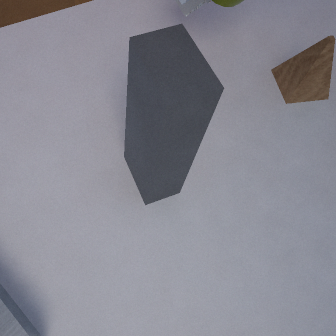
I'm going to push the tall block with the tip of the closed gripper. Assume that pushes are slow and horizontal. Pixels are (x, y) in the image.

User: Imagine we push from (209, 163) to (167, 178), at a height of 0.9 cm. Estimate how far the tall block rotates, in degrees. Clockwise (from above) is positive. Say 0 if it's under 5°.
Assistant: 32
